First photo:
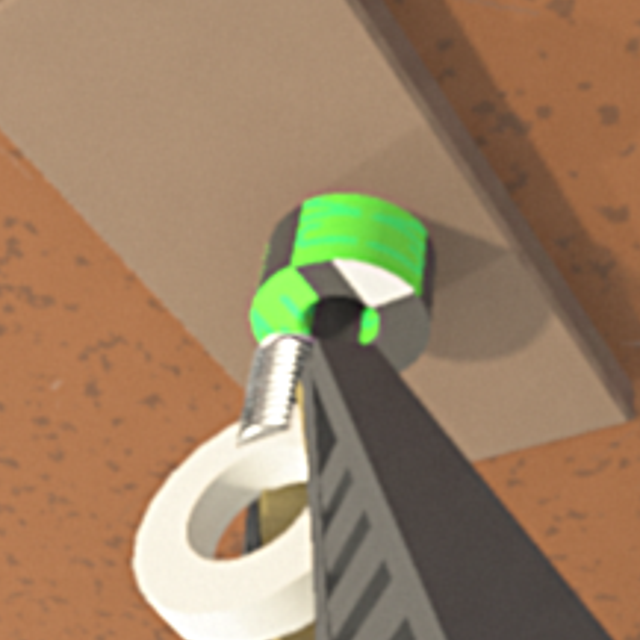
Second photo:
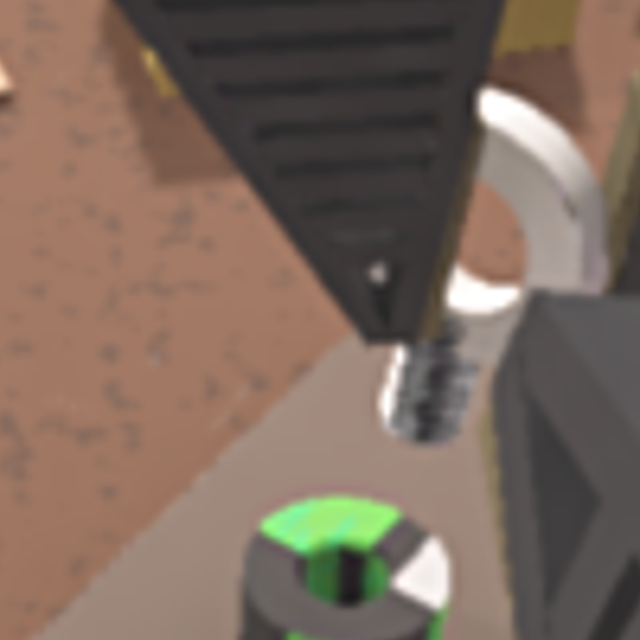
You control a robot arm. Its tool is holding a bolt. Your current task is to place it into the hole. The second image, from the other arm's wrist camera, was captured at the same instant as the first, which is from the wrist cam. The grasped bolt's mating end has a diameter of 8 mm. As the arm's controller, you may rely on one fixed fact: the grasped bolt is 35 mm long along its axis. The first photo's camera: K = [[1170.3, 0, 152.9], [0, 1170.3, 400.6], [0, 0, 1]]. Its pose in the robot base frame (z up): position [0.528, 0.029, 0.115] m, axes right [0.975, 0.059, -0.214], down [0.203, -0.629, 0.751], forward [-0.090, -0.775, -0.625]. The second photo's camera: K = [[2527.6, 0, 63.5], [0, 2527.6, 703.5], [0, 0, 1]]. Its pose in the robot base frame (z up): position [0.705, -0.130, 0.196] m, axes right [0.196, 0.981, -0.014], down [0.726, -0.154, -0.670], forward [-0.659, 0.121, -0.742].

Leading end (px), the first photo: [292, 359]
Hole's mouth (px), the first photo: [339, 325]
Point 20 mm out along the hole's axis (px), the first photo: [318, 460]
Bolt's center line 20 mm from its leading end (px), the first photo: [267, 498]
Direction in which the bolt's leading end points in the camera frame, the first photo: [0.20, -0.66, 0.73]
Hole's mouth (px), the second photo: [345, 571]
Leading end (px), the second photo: [421, 422]
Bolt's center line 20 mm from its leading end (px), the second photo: [470, 255]
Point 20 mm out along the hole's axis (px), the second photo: [360, 419]
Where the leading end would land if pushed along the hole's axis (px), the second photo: [408, 526]
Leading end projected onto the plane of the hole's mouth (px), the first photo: [310, 268]
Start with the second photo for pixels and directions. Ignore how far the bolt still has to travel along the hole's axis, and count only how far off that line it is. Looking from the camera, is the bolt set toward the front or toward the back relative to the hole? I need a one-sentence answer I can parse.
It is set toward the back.
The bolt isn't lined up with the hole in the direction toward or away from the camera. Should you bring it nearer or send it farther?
Nearer
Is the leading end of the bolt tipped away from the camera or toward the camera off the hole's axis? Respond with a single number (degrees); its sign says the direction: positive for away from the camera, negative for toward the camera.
-3
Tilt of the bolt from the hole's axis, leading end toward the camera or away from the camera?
Toward
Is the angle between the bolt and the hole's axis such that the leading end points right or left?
Left
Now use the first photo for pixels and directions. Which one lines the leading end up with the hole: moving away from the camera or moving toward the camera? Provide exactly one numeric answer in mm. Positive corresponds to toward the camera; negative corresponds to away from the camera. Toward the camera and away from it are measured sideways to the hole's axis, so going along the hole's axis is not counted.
-8.2
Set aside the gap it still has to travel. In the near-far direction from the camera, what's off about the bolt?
It's too near the camera.
